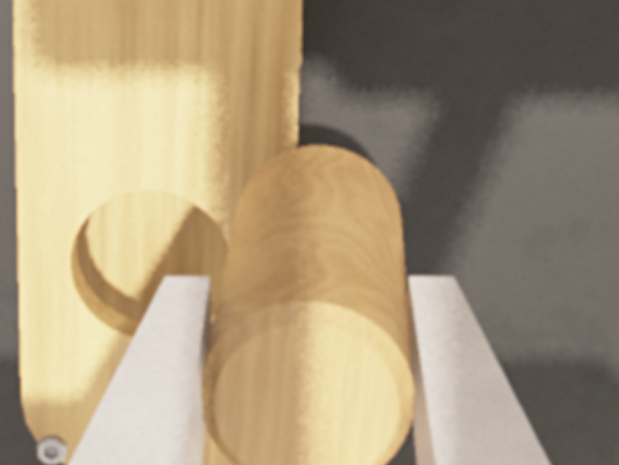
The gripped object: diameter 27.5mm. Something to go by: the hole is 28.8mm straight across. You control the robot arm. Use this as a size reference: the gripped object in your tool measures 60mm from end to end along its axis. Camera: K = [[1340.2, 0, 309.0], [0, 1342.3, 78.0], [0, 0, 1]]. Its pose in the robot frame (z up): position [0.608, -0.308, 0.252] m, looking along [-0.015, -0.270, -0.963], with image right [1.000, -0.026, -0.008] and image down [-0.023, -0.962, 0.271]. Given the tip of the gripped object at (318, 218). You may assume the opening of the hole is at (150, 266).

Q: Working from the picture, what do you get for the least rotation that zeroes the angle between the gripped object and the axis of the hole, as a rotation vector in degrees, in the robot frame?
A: [-2, 1, 0]
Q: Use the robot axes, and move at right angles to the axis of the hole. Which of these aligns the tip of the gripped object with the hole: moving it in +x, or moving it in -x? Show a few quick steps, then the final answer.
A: Move right ≈ -27.4 mm, along [0.98, -0.19, 0.00]
Move away from the camera ≈ 17.5 mm, along [-0.19, -0.98, 0.00]
x: -27.4 × 0.98 + 17.5 × -0.19 = -30.2 mm
Final answer: -x
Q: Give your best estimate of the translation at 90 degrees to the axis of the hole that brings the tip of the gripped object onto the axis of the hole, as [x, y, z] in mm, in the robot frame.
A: [-30.2, -11.9, 0.0]
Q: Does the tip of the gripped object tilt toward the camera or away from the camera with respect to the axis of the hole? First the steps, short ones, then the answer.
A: If it were straight, the gripped object would be seen about 22° from end-on
It's seen about 23° from end-on
Its rear end leans 23 - 22 = 1° away from the camera, so its tip points toward the camera
Final answer: Toward
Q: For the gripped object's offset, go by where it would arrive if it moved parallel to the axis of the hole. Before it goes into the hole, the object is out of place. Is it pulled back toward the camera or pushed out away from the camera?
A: Pulled back
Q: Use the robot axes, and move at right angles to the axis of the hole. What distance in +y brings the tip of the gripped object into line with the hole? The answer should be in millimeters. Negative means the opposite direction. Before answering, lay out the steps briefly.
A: Move right ≈ -27.4 mm, along [0.98, -0.19, 0.00]
Move away from the camera ≈ 17.5 mm, along [-0.19, -0.98, 0.00]
y: -27.4 × -0.19 + 17.5 × -0.98 = -11.9 mm
Final answer: -11.9
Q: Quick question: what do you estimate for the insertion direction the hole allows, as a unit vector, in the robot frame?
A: [0.00, 0.00, -1.00]
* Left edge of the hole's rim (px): (70, 253)
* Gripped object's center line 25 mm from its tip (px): (314, 284)
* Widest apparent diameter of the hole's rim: 162 px
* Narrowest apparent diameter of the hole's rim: 148 px
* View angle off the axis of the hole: 25°
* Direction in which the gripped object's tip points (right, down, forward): [0.03, -0.30, 0.95]
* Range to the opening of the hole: 24.3 cm
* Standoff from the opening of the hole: 8.9 mm
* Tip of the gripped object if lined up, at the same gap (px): (144, 287)
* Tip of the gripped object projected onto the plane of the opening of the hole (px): (318, 199)
